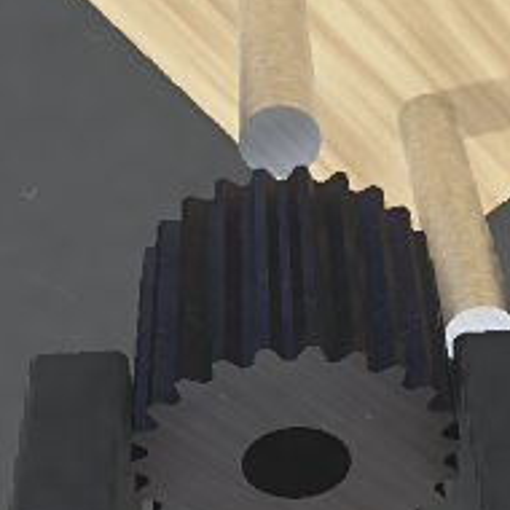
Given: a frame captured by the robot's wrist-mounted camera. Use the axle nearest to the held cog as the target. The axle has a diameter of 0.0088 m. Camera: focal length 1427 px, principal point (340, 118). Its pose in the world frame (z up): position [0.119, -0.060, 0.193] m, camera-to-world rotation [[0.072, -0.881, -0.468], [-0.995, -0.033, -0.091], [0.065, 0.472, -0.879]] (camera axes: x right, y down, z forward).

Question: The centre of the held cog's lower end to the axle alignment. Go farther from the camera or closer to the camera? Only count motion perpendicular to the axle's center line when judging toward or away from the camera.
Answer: Closer
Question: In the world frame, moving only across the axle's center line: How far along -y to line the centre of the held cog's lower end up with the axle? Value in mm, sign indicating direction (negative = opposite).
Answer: -0.4
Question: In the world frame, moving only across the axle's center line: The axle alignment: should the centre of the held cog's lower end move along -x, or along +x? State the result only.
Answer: +x
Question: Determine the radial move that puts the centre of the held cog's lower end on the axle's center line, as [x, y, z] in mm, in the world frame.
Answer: [3.4, 0.4, 0.0]
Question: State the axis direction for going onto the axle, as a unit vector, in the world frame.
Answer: [0.00, 0.00, -1.00]
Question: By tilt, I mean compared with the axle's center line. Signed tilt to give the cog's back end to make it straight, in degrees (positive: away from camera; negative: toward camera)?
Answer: -9°
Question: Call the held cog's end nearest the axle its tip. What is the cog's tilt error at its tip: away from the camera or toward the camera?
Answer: The tip is off by 9° toward the camera.
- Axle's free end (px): (280, 141)
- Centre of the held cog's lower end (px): (287, 278)
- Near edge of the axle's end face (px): (278, 105)
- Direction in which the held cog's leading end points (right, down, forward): [-0.06, -0.60, 0.79]
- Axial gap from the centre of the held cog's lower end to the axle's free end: 20.5 mm
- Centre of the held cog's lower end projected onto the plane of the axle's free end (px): (281, 170)
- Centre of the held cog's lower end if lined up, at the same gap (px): (286, 248)
